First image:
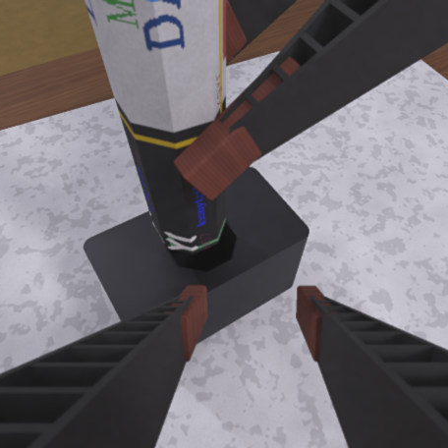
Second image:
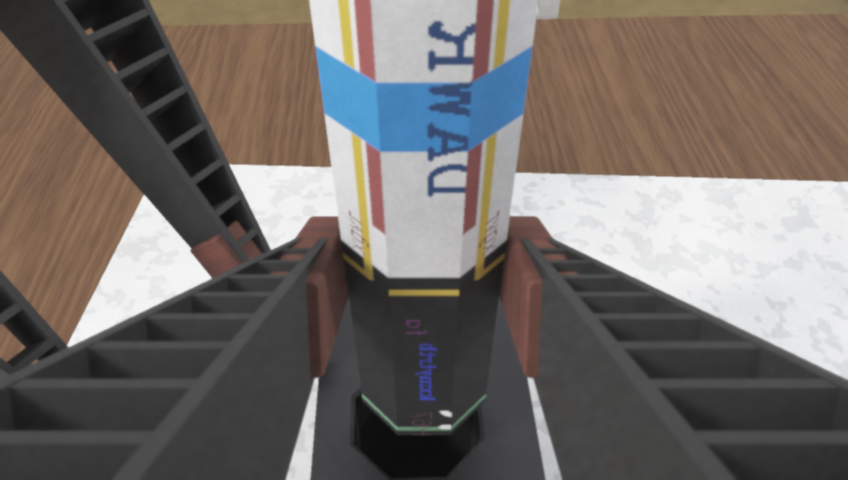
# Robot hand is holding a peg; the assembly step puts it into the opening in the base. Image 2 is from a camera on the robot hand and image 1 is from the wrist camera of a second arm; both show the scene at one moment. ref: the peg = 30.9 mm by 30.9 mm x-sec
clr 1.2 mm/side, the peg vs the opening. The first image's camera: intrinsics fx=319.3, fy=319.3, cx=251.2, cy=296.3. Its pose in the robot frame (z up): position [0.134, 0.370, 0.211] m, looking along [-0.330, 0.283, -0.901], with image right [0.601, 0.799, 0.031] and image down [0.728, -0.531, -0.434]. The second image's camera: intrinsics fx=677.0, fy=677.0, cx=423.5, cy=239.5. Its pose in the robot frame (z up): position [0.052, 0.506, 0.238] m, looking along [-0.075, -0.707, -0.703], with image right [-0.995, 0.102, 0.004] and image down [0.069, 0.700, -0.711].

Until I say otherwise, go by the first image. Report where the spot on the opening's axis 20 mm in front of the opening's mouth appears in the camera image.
(197, 214)
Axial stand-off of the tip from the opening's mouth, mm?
12.3 mm
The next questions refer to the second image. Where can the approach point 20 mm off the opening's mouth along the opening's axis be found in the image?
(416, 374)
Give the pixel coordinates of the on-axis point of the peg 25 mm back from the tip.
(423, 322)
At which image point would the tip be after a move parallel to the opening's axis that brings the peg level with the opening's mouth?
(423, 404)
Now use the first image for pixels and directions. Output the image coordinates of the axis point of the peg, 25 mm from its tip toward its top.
(184, 184)
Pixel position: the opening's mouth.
(201, 240)
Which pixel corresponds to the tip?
(190, 225)
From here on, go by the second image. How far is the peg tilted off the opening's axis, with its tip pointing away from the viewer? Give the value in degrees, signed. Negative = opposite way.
3
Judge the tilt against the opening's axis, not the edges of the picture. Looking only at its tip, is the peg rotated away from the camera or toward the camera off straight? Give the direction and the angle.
Away from the camera, 3°
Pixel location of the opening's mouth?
(416, 416)
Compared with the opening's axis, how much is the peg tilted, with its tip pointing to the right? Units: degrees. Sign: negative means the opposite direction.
0
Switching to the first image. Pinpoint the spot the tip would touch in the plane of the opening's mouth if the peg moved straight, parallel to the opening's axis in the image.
(193, 240)
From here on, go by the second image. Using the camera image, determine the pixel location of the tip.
(423, 379)
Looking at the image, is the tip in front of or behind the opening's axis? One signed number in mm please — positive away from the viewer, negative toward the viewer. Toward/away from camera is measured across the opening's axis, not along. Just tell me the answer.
3.6
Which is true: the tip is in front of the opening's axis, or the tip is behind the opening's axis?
behind
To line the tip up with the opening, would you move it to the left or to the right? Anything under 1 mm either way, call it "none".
left
